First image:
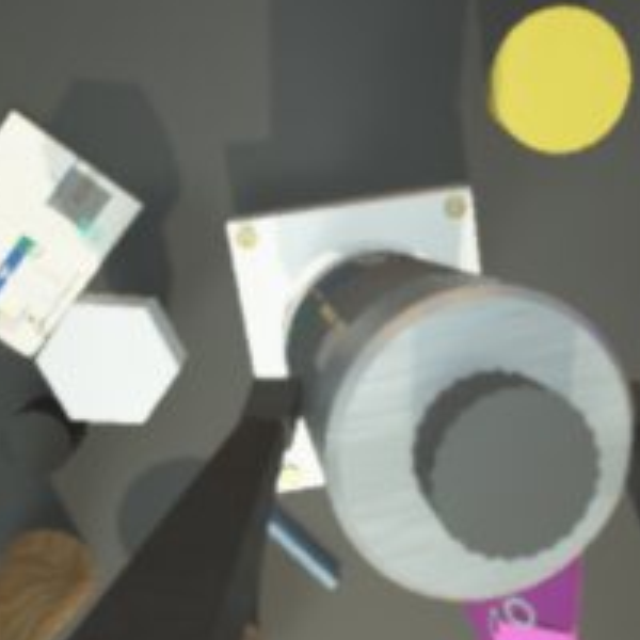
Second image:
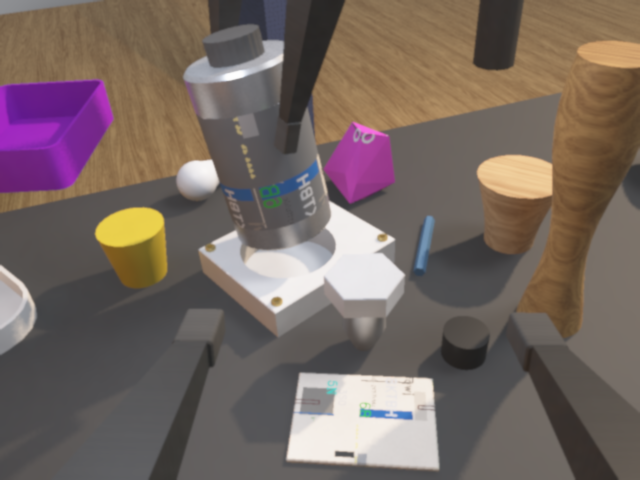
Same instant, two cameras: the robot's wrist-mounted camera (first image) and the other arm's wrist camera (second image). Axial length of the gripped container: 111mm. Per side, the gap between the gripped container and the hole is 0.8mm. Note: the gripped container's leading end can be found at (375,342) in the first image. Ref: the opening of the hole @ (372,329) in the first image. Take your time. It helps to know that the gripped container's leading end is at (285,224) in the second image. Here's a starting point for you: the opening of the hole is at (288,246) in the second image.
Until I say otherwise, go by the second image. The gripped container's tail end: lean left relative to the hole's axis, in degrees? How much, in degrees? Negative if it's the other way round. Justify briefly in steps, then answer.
Leading end at (285,224)
50 mm back along its center line: (262,147)
If it were straight, that would be at (277,148)
The difference has a component of 14.3 px left
At about 1.86 px/mm, that's 14.3 / 1.86 = 7.7 mm
Its tail end leans asin(7.7 / 50) = 9° that way, so its leading end points right
Final answer: 9
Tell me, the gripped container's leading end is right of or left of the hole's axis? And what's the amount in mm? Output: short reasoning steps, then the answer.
Leading end at (285,224), hole at (288,246)
Gap along the axis ≈ 16.6 mm
Pushed straight in, it lands at (287,246)
Its miss has a component of 0.8 px left
Scale that way ≈ 1.65 px/mm
Offset = 0.8 / 1.65 = 0.5 mm
Final answer: left, 0.5 mm
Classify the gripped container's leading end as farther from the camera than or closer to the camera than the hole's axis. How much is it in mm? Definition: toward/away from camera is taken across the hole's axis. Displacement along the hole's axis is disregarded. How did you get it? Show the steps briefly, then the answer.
The second image: leading end at (285,224), hole at (288,246)
The first image: leading end at (375,342), hole at (372,329)
Let g be the gap along the axis, d the offset away from the second image's camera, and s the offset to the right in the second image
s ≈ -0.5 mm
In the second image it looks 13.1 mm out along the axis: 0.8 g + 0.61 d = 13.1
In the first image it looks 0.1 mm across the axis (right is positive): 0.8 d - 0.6 s = 0.1
Solving: g = 16.6 mm, d = -0.2 mm
Final answer: closer, 0.2 mm
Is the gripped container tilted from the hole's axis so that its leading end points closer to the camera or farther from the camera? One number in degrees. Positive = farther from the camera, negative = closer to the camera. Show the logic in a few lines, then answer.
Leading end at (285,224)
50 mm back along its center line: (262,147)
If it were straight, that would be at (277,148)
The difference has a component of 3.9 px farther from the camera
At about 0.87 px/mm, that's 3.9 / 0.87 = 4.5 mm
Its tail end leans asin(4.5 / 50) = 5° that way, so its leading end points closer to the camera
Final answer: -5
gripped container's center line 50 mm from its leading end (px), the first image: (417,381)
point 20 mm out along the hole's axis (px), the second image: (285,219)
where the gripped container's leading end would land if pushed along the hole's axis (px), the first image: (372,327)
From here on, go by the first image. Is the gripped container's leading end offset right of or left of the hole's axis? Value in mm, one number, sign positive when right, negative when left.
0.1
